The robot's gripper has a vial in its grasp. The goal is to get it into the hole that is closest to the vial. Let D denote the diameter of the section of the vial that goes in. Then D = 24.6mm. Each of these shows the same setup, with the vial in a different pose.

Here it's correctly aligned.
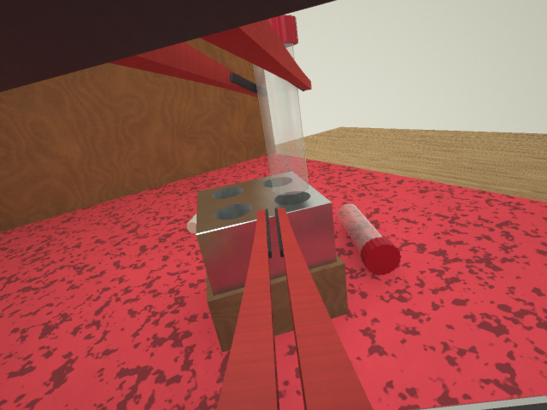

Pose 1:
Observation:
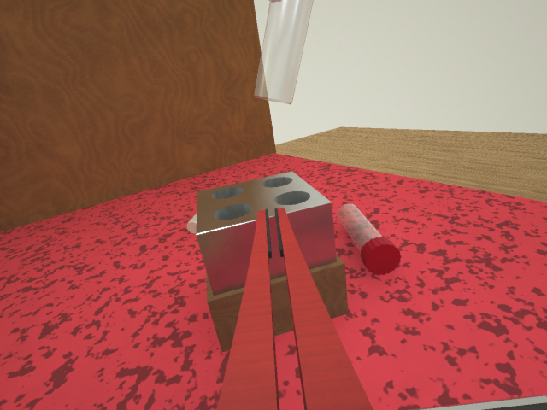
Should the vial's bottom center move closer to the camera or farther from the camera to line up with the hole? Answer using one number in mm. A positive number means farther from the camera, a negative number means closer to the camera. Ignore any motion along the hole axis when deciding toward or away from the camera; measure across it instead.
-6.4
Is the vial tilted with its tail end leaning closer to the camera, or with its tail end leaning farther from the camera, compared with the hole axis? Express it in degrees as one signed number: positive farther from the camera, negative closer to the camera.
3.9
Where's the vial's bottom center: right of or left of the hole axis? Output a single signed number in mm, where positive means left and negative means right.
3.7
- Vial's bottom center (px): (273, 101)
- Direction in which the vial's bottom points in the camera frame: [-0.20, 0.93, 0.31]
